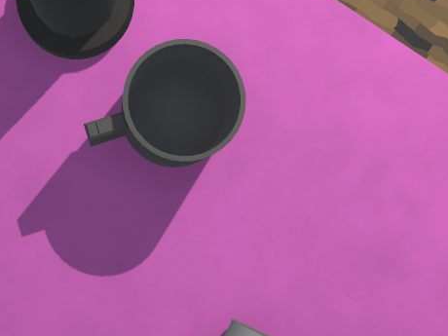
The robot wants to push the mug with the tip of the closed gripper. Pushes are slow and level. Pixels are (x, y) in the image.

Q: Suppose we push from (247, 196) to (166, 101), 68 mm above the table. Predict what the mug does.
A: It slides along with almost no turn.
